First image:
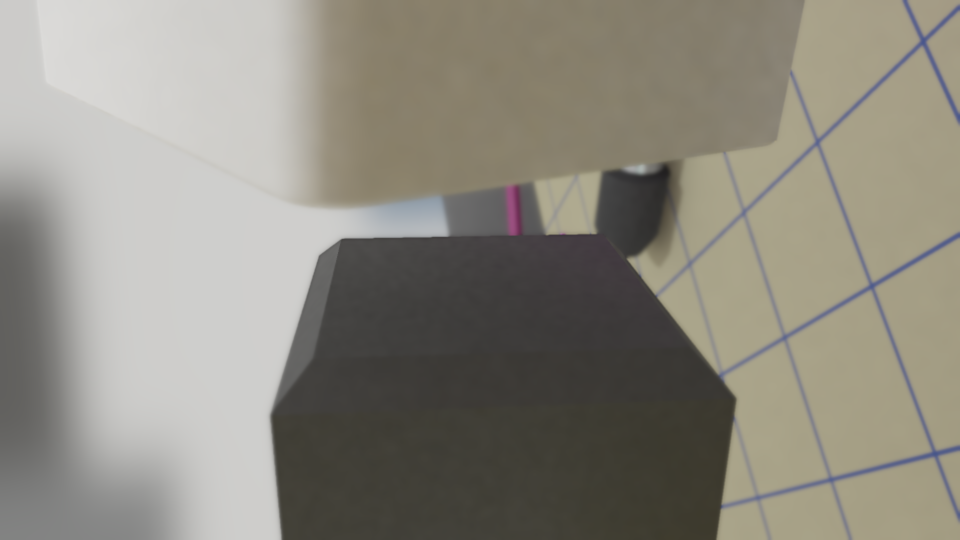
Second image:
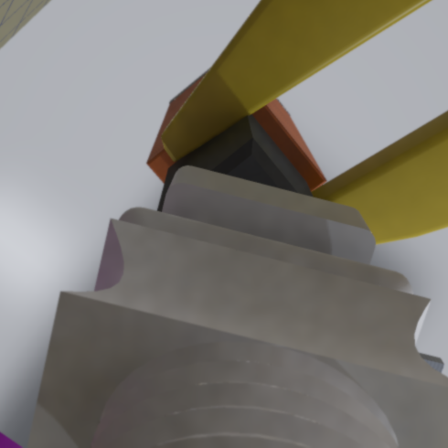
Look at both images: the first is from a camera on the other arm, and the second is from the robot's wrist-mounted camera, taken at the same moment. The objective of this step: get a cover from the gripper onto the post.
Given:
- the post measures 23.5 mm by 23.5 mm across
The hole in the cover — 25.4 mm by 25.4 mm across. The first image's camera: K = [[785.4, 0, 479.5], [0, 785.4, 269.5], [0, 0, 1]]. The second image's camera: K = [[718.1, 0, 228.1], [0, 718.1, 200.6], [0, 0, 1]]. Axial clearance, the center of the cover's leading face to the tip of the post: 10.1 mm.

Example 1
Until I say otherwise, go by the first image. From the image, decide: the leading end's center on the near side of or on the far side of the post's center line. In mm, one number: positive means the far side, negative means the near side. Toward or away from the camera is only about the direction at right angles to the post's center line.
3.1
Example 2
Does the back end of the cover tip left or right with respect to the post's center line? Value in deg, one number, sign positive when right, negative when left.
3
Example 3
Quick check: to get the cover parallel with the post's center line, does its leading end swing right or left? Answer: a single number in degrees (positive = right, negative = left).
3
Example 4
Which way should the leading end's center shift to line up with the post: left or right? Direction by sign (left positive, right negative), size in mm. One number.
-4.8
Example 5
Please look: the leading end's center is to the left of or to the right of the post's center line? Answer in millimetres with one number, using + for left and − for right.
4.8
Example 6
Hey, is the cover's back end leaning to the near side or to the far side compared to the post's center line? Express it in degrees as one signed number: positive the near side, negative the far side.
0
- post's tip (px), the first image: [486, 283]
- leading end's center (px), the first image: [408, 112]
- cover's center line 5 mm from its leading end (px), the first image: [412, 28]
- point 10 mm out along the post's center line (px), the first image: [489, 124]
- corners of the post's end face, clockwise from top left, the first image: [341, 237], [602, 233], [690, 347], [312, 358]
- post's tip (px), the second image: [243, 225]
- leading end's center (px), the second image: [247, 274]
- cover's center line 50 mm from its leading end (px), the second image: [248, 430]
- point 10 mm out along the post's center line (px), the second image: [245, 244]
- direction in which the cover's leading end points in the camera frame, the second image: [0.02, -0.24, 0.97]
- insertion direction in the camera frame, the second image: [-0.02, -0.29, 0.96]
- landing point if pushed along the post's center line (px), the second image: [245, 254]
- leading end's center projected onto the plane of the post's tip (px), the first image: [411, 266]
